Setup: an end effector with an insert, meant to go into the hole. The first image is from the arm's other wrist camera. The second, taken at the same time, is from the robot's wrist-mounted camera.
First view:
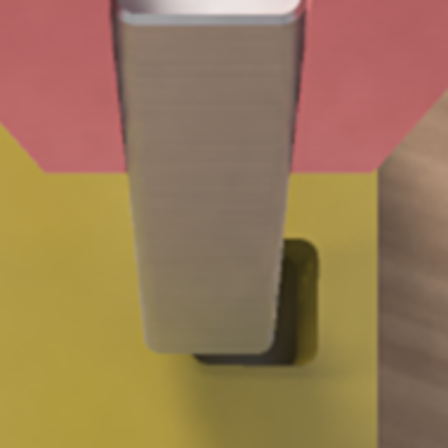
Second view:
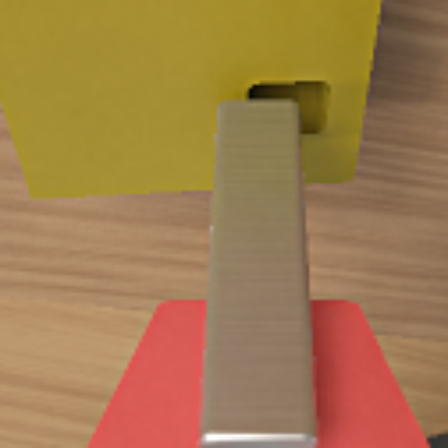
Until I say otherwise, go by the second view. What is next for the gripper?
Tilt the insert's back end 3° right and 17° away from the camera, pivoting on its tip. Move the insert 4.6 mm right and 0.7 mm away from the camera. Then push it straight in.
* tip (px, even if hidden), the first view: (208, 294)
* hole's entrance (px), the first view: (254, 301)
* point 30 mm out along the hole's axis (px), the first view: (294, 274)
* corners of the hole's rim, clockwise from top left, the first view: (190, 235), (319, 238), (318, 367), (189, 365)
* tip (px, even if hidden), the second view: (258, 132)
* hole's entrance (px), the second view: (287, 109)
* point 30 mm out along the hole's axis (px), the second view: (308, 281)
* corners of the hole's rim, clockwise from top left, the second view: (246, 84), (331, 80), (325, 133), (246, 137)
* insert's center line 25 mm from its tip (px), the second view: (258, 242)
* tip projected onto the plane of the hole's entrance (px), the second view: (256, 110)
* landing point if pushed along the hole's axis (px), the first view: (205, 298)

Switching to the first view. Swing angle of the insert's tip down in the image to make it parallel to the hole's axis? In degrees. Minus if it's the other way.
-17

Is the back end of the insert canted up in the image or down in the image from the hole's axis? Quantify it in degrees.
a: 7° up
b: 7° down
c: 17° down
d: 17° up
d
